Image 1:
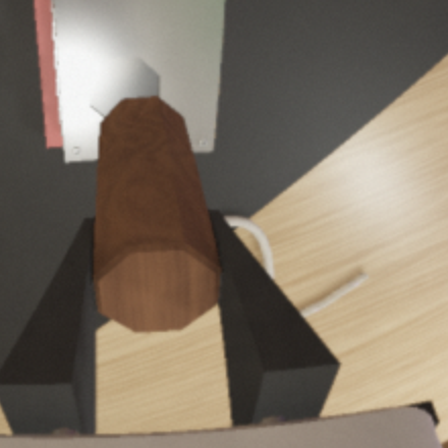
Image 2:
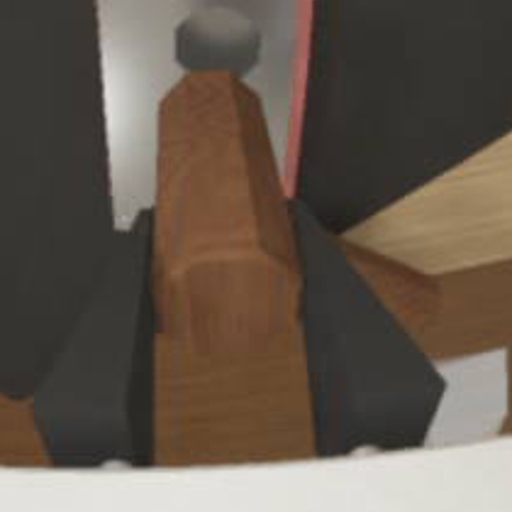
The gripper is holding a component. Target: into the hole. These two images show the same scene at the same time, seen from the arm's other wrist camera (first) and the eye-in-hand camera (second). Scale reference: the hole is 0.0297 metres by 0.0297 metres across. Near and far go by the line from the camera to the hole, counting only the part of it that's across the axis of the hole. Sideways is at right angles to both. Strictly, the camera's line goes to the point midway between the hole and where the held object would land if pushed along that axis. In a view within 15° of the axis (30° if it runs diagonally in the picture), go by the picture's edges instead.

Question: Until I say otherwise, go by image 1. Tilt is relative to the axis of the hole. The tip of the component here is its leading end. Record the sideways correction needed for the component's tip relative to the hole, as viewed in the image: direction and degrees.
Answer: Left, 7°
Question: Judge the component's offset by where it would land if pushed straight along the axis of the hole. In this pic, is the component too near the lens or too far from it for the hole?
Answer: Too near
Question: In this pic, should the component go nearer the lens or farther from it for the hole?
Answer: Farther
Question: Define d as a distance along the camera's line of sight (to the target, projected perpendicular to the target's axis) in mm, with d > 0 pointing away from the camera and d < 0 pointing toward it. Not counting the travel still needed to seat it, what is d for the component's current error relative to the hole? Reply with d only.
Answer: -3.1
